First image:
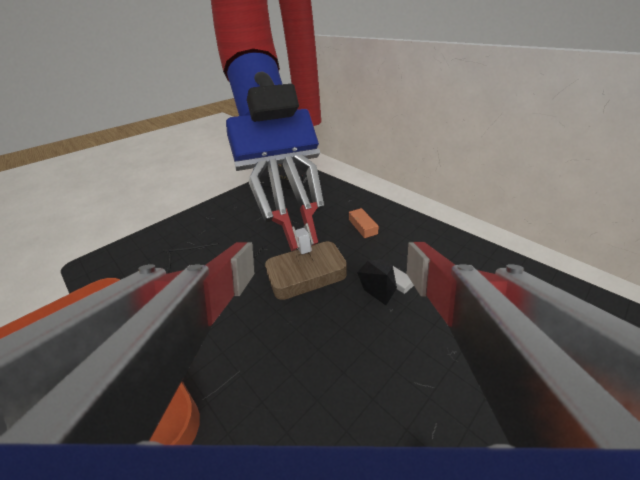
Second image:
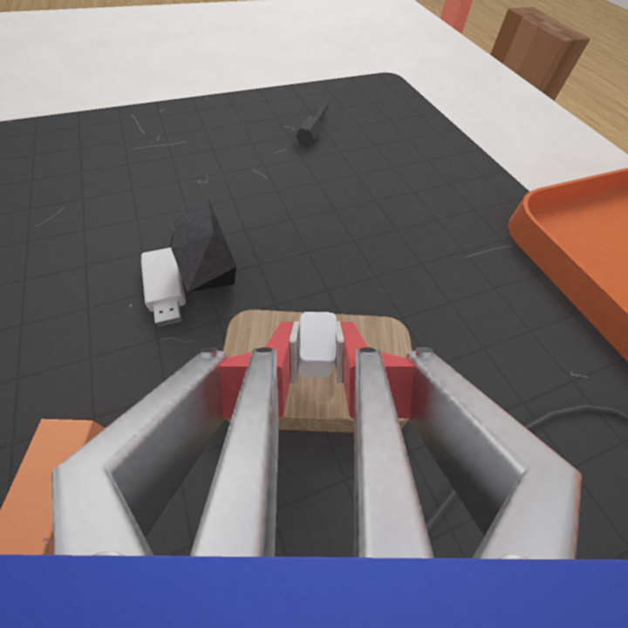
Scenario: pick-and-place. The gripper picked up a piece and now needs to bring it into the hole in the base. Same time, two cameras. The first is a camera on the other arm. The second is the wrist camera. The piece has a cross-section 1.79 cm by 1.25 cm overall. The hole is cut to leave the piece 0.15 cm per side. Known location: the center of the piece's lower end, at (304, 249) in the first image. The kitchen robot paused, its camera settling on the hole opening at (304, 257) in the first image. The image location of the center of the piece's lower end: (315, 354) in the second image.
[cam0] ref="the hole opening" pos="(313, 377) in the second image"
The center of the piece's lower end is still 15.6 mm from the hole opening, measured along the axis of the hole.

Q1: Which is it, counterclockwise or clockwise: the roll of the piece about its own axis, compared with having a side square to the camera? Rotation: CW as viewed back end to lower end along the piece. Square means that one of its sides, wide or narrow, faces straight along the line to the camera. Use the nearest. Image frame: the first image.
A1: counterclockwise
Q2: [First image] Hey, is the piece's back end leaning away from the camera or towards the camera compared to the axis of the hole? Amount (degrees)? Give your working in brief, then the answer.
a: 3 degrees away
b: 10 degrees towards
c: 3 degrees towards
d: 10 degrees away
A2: If it were straight, the piece would be seen about 49° from end-on
It's seen about 59° from end-on
Its back end leans 59 - 49 = 10° away from the camera, so its lower end points towards the camera
Answer: d
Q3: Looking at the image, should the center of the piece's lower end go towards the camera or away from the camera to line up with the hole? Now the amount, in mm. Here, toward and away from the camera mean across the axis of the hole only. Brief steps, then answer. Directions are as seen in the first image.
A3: The first image: lower end at (304, 249), hole at (304, 257)
The second image: lower end at (315, 354), hole at (313, 377)
Let g be the gap along the axis, d the offset away from the first image's camera, and s the offset to the right in the first image
s ≈ 0.7 mm
In the first image it looks 9.7 mm out along the axis: 0.74 g + 0.67 d = 9.7
In the second image it looks 8.9 mm out along the axis: 0.4 g - 0.9 d + 0.15 s = 8.9
Solving: g = 15.7 mm, d = -2.8 mm
Answer: away, 2.8 mm
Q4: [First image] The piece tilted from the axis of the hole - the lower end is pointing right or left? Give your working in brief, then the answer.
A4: Lower end at (304, 249)
20 mm back along its center line: (301, 233)
If it were straight, that would be at (302, 235)
The difference has a component of 0.7 px left
At about 0.93 px/mm, that's 0.7 / 0.93 = 0.8 mm
Its back end leans asin(0.8 / 20) = 2° that way, so its lower end points right
Answer: right
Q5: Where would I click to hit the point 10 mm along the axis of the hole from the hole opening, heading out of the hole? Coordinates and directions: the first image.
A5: (304, 251)
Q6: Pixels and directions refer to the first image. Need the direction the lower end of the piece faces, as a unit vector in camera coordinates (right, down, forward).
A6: [0.11, 0.87, 0.49]
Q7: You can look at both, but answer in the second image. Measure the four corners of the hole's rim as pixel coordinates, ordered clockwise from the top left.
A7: (297, 354), (331, 356), (331, 401), (294, 399)
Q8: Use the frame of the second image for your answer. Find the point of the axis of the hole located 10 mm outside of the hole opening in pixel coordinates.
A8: (314, 367)
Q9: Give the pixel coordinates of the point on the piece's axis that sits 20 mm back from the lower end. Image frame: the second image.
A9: (318, 337)
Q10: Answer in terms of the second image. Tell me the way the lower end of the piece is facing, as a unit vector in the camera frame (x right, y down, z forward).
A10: [-0.04, 0.41, 0.91]
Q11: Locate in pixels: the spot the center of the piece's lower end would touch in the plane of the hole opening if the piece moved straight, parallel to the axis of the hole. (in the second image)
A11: (313, 371)
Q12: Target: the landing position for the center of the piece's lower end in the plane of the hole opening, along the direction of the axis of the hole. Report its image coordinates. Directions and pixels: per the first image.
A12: (305, 259)
